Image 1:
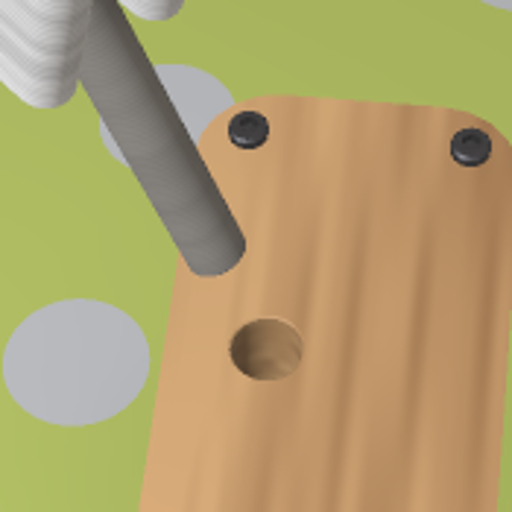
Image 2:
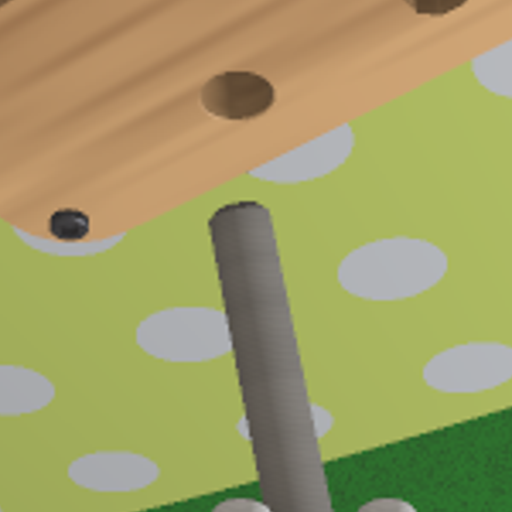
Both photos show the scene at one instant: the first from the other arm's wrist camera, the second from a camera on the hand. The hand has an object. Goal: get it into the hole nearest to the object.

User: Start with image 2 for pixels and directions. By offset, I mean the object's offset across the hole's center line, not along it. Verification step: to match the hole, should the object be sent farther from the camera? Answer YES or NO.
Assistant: NO
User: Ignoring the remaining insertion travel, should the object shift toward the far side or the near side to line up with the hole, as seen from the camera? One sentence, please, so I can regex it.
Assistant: It should shift toward the near side.
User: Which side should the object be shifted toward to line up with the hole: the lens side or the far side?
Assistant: the lens side
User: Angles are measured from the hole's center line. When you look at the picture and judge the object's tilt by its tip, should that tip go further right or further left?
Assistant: The tip should go further right.
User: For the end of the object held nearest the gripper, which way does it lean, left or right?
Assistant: right
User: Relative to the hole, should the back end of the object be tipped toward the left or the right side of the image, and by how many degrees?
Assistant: Toward the left side, 7 degrees
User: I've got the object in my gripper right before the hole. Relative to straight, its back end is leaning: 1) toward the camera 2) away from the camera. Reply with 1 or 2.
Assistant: 2
